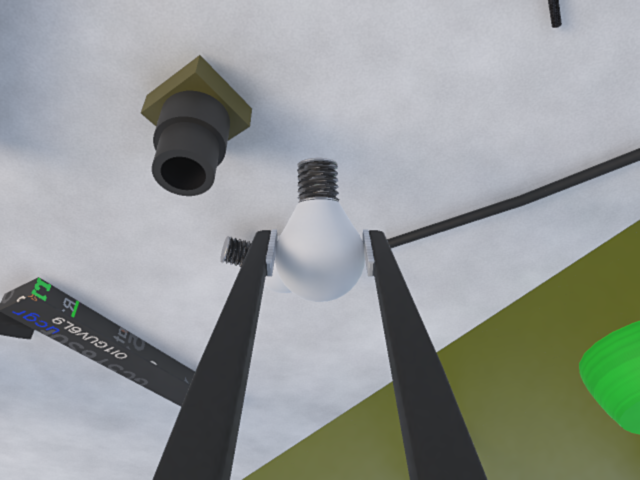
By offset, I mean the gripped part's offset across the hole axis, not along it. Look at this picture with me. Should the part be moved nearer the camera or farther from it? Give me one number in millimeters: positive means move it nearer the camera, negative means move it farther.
-13 mm

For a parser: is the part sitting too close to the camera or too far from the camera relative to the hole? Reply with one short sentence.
It is too close to the camera.

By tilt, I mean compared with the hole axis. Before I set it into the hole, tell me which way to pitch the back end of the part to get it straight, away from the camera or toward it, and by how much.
Toward the camera by 32°

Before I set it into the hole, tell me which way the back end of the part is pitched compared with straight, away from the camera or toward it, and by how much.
Away from the camera by 32°

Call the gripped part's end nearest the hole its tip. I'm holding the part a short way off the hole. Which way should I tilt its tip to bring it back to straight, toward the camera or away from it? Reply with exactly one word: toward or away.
away

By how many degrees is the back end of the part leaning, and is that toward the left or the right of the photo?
7°, toward the right.

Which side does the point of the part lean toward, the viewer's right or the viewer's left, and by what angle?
The viewer's left, 7°

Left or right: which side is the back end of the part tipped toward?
Right

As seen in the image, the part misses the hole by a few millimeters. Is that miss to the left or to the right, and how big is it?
To the right, 38 mm

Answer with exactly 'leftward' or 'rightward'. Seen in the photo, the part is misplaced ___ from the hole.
rightward
